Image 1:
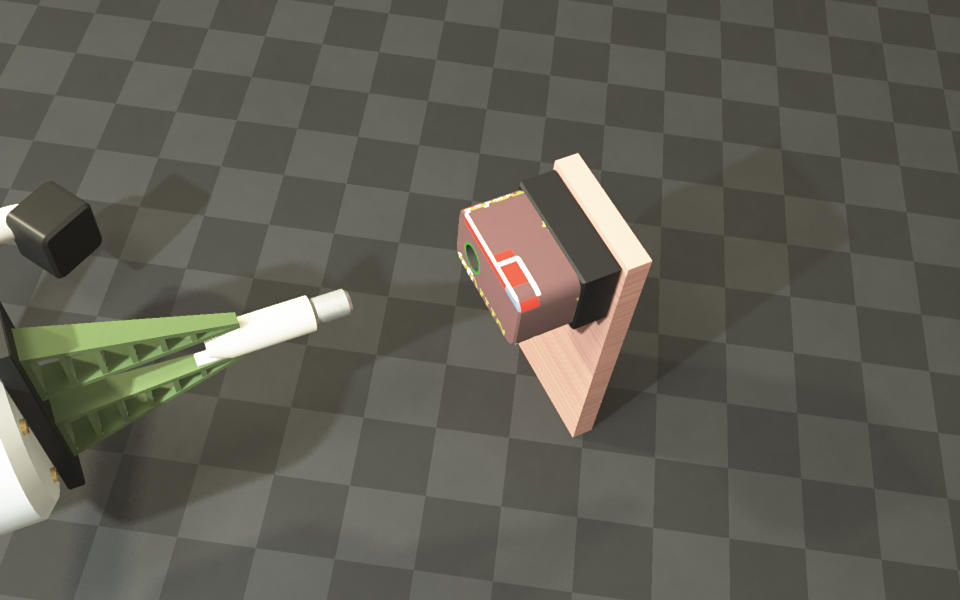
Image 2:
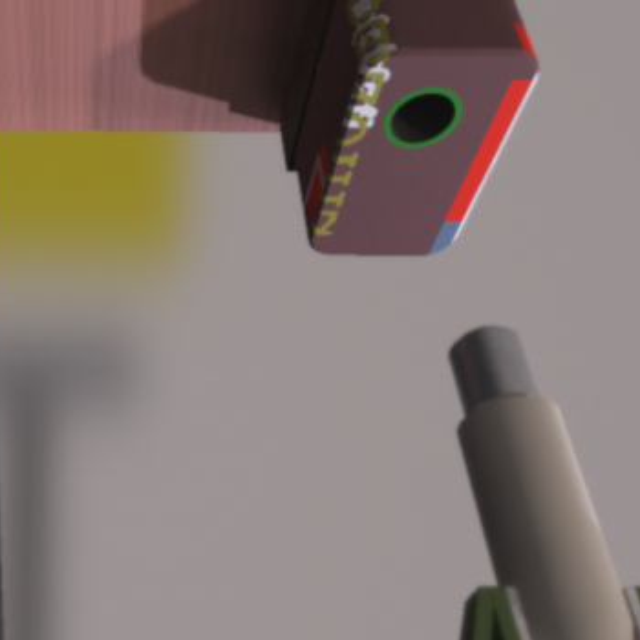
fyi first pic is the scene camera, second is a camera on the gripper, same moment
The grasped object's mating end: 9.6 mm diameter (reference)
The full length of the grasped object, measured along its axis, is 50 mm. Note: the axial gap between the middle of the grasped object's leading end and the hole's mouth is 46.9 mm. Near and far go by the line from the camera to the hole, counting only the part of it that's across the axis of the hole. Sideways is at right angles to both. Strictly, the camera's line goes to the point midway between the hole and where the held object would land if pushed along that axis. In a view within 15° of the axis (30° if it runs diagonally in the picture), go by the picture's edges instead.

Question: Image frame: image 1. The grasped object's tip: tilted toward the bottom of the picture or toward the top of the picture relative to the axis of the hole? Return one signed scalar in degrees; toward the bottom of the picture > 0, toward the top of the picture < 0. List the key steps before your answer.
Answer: Tip at (349, 300)
50 mm back along its center line: (207, 346)
If it were straight, that would be at (208, 350)
The difference has a component of 4.8 px toward the top of the picture
At about 3.02 px/mm, that's 4.8 / 3.02 = 1.6 mm
Its back end leans asin(1.6 / 50) = 2° that way, so its tip points toward the bottom of the picture
Answer: 2
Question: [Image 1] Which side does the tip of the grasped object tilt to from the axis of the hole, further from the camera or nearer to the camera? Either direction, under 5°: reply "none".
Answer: none
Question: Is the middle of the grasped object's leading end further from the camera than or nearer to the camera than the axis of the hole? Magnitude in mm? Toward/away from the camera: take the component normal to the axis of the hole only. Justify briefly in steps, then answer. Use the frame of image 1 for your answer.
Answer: Image 1: tip at (349, 300), hole at (472, 258)
Image 2: tip at (481, 340), hole at (422, 118)
Let g be the gap along the axis, d the offset away from image 1's camera, and s the offset downward in image 1
s ≈ -0.4 mm
In image 1 it looks 45.0 mm out along the axis: 0.95 g + 0.3 d = 45.0
In image 2 it looks 31.6 mm out along the axis: 0.69 g - 0.63 d + 0.36 s = 31.6
Solving: g = 47.0 mm, d = 1.1 mm
Answer: 1.1 mm further
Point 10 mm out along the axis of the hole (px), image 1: (447, 267)
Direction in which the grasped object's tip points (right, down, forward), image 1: [0.91, -0.30, 0.29]
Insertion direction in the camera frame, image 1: [0.90, -0.33, 0.29]
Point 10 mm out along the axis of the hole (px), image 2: (433, 160)
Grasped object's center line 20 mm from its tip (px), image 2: (518, 462)
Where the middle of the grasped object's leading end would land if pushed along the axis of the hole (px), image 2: (421, 115)
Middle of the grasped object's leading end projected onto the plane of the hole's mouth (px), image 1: (471, 257)
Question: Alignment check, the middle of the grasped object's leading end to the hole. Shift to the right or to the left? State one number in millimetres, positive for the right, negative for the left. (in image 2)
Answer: 0.1
